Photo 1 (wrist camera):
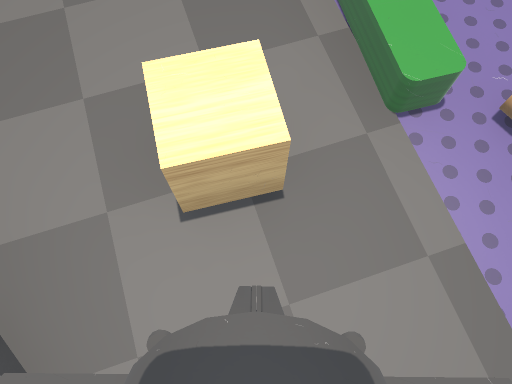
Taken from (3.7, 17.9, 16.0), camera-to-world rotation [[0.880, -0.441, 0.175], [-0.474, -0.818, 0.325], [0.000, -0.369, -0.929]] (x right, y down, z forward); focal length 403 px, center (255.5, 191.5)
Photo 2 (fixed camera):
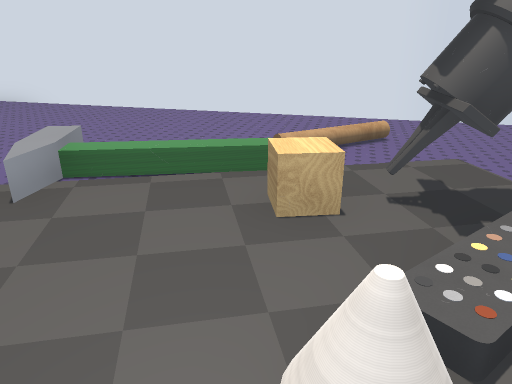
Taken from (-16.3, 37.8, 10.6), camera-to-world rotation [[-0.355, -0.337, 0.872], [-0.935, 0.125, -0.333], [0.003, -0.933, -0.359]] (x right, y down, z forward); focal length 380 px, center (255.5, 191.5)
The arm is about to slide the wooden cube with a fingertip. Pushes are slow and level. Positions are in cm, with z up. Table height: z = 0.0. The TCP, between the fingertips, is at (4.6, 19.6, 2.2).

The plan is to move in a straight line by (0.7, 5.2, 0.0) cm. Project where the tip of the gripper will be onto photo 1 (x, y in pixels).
(208, 159)

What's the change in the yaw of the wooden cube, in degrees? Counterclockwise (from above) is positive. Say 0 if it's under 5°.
-14
